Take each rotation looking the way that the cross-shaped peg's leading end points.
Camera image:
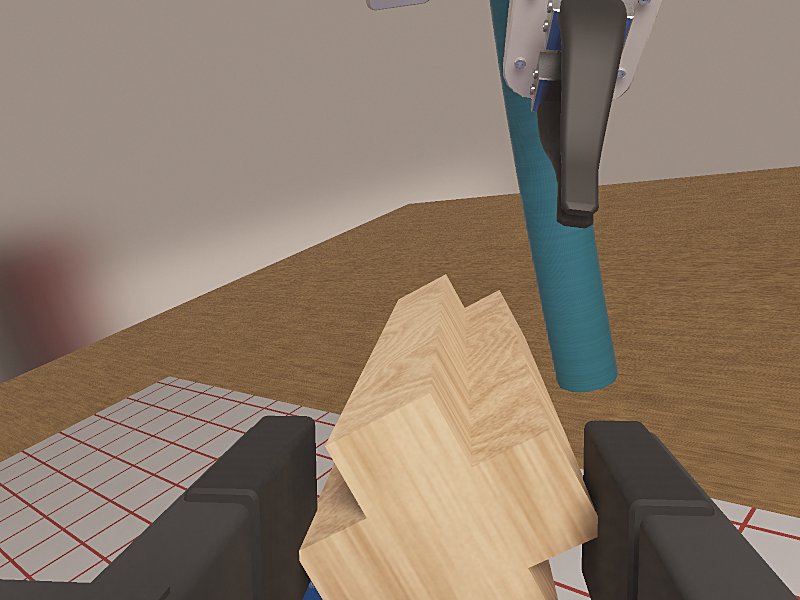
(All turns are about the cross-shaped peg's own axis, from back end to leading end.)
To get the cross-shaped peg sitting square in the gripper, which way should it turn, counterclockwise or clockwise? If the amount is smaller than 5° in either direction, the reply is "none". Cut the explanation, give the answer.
Clockwise
